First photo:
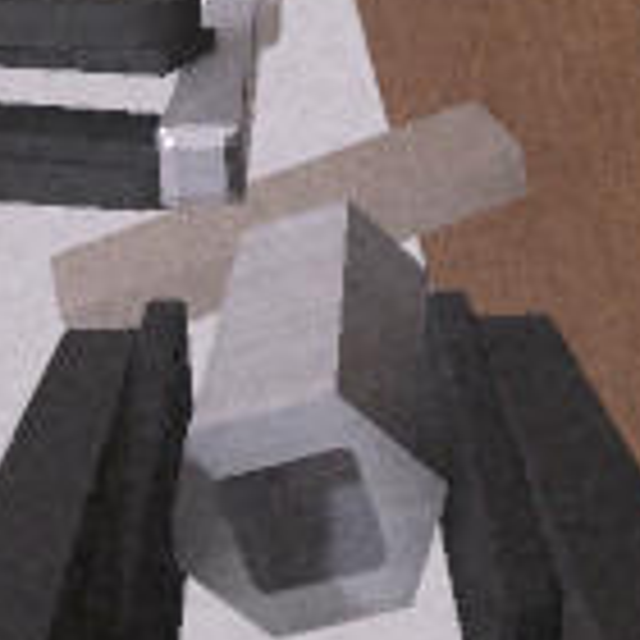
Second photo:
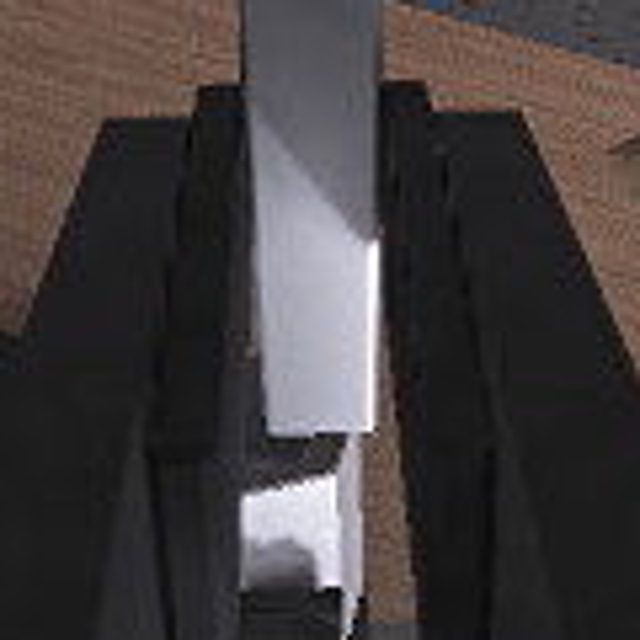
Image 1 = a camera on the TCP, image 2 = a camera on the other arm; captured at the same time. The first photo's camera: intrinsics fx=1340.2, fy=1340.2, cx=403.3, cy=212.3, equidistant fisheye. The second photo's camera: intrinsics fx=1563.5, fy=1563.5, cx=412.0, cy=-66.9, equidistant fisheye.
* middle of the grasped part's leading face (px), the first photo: (324, 297)
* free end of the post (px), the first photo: (200, 171)
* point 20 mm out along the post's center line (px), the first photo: (180, 271)
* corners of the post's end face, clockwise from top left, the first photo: (164, 139), (233, 137), (236, 203), (168, 205)
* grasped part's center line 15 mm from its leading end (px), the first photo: (314, 403)
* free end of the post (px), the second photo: (320, 400)
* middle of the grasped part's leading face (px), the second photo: (265, 418)
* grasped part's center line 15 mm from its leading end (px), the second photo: (275, 529)
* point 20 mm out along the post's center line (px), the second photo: (325, 553)
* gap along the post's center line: 15.6 mm
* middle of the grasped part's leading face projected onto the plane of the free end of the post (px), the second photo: (255, 286)
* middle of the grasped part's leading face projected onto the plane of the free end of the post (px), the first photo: (319, 217)
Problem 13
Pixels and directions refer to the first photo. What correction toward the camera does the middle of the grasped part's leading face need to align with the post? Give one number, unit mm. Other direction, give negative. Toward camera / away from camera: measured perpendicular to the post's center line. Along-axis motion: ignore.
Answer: 3.0
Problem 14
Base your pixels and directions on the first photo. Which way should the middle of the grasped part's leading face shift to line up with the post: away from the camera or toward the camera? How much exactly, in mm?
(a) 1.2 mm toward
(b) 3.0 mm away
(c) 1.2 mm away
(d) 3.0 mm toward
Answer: d
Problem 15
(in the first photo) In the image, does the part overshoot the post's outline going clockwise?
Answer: No.
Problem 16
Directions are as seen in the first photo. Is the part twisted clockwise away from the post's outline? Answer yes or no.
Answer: No
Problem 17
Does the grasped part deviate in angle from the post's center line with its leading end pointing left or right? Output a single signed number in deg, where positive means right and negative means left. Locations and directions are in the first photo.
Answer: 4
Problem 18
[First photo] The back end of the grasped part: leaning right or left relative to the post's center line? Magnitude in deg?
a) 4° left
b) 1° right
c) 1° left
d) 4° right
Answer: a
